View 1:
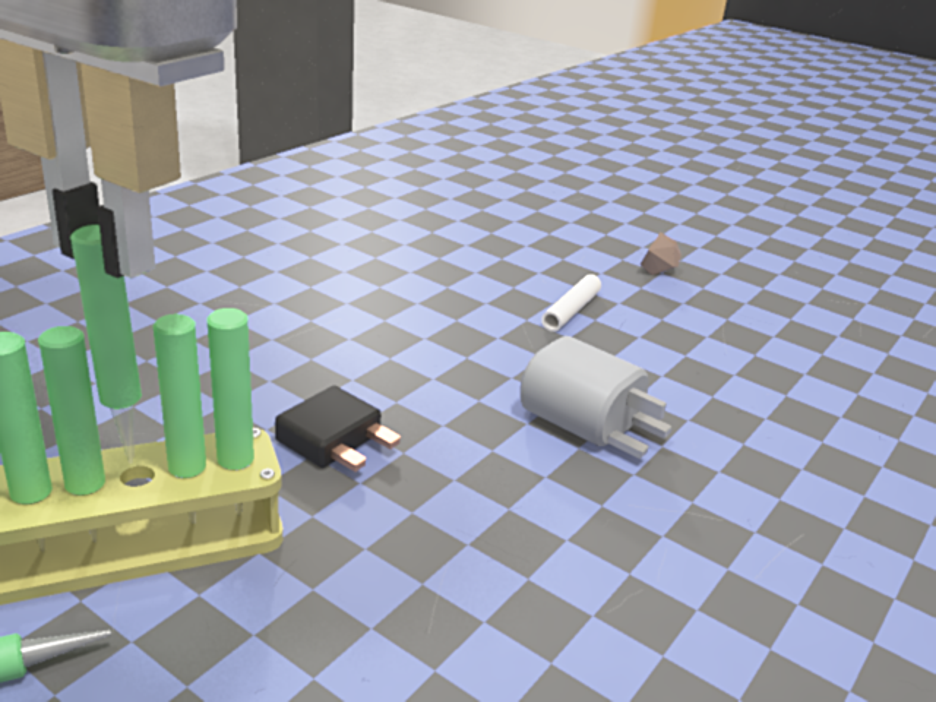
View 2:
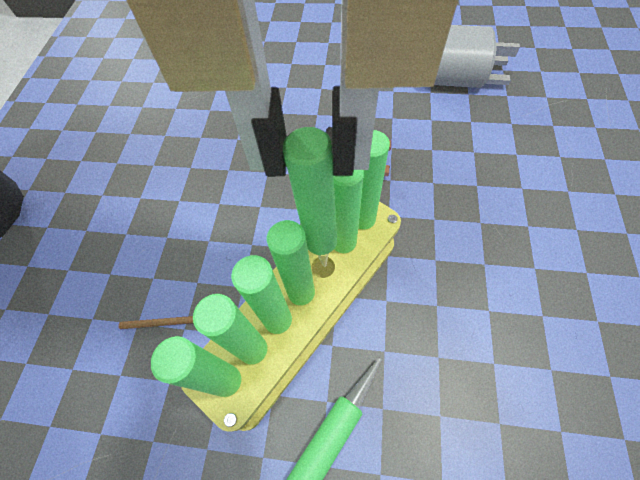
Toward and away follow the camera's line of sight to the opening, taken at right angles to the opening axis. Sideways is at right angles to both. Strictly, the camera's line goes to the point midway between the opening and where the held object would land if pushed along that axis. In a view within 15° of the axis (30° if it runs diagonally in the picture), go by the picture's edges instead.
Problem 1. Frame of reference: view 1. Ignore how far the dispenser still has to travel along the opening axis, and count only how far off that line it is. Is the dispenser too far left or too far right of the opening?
left
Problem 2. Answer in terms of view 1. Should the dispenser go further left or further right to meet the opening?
right
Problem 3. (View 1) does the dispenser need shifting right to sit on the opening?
yes
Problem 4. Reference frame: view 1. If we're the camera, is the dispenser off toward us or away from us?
toward us
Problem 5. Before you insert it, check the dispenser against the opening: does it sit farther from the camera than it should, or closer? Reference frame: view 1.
Closer
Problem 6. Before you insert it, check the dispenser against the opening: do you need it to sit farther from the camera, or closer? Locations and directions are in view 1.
Farther
